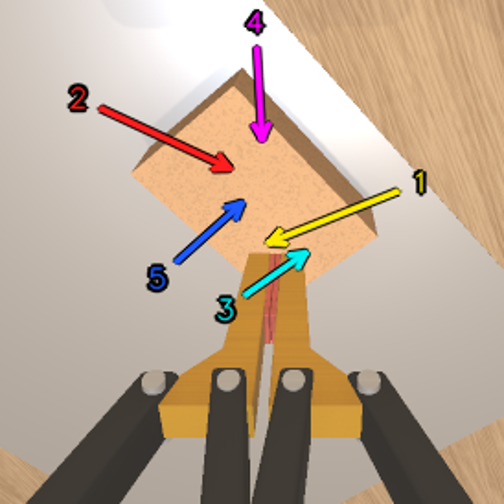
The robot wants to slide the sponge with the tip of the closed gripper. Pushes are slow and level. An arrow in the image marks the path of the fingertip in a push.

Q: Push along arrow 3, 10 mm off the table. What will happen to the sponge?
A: It slides, and turns counterclockwise by about 20° (seen from above).
